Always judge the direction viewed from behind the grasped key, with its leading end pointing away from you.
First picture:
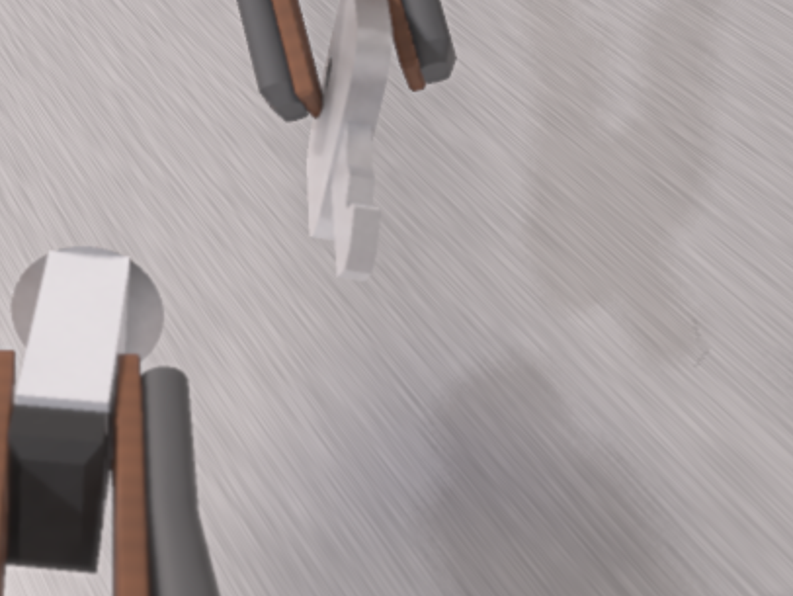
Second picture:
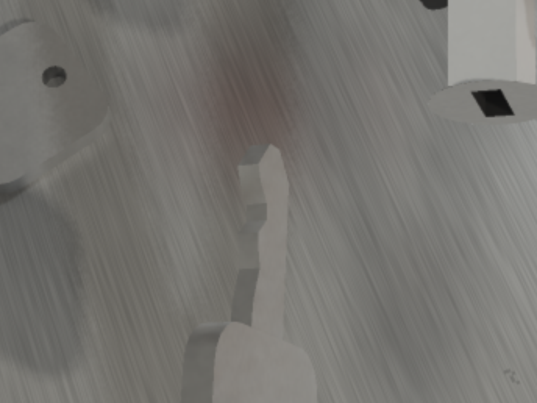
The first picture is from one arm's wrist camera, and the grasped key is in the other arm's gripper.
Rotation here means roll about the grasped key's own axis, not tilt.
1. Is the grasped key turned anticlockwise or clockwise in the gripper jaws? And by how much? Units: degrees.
27.5° anticlockwise
